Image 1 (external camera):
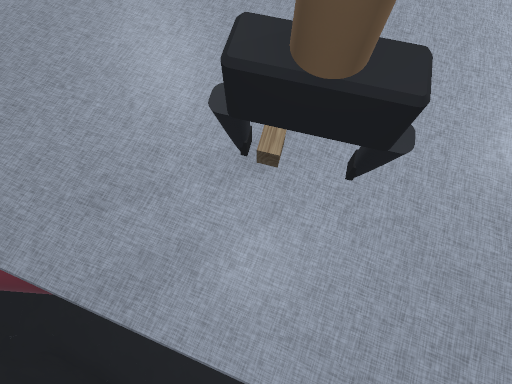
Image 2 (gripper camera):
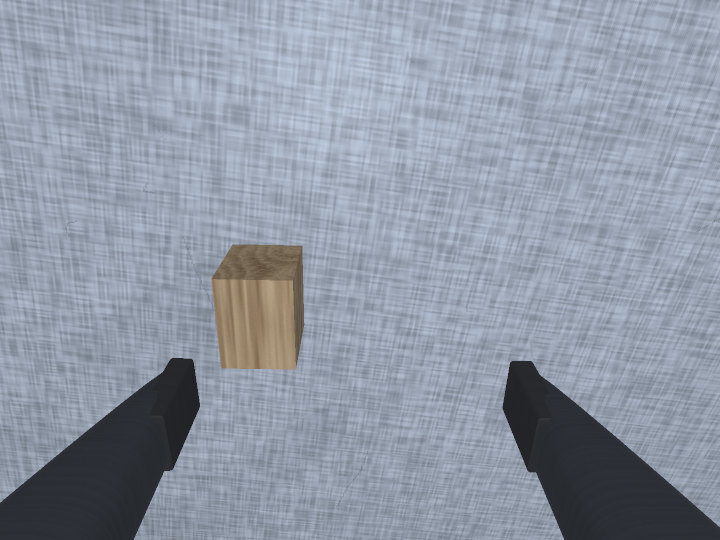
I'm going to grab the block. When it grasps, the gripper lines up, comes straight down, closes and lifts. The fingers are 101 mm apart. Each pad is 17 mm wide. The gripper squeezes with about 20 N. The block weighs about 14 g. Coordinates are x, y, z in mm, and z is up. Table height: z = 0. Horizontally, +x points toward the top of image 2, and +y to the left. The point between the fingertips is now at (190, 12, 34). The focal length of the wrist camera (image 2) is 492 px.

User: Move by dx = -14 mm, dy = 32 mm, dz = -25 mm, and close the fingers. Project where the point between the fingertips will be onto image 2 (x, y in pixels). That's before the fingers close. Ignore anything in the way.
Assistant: (269, 372)

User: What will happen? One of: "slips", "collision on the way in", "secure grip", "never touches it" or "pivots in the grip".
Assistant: never touches it
